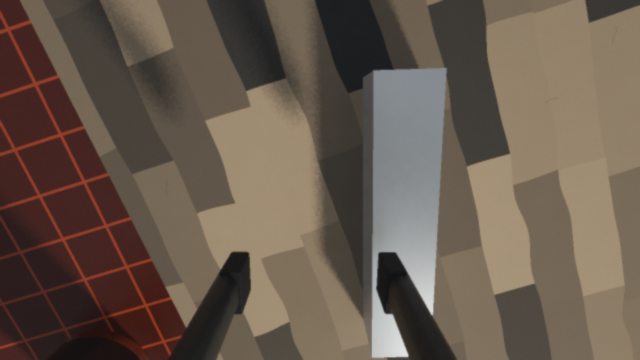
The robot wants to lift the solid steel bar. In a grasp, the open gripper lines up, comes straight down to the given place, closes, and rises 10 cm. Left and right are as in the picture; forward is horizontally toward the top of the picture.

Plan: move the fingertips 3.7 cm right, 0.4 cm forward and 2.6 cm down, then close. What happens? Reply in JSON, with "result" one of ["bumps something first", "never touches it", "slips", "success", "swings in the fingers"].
{"result": "success"}

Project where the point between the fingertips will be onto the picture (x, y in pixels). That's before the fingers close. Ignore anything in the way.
[396, 232]

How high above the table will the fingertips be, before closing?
1.4 cm

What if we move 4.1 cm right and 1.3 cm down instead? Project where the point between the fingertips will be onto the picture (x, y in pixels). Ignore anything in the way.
[414, 254]

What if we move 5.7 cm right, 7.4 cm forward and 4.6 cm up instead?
[639, 19]

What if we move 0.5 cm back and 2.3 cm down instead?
[314, 253]

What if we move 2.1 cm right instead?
[370, 270]

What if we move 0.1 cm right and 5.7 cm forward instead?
[316, 115]
